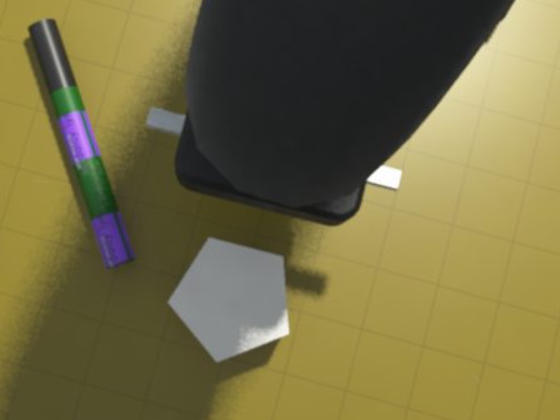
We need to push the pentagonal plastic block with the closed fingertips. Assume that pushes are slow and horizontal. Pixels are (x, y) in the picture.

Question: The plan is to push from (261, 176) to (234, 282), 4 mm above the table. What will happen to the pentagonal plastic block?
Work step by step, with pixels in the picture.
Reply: In the picture, it goes mostly down.
The center of mass is at (232, 298).
The push's line passes through the center of mass.
Pushing down, through the center of mass, slides it with almost no turn.
Answer: It slides along with almost no turn.
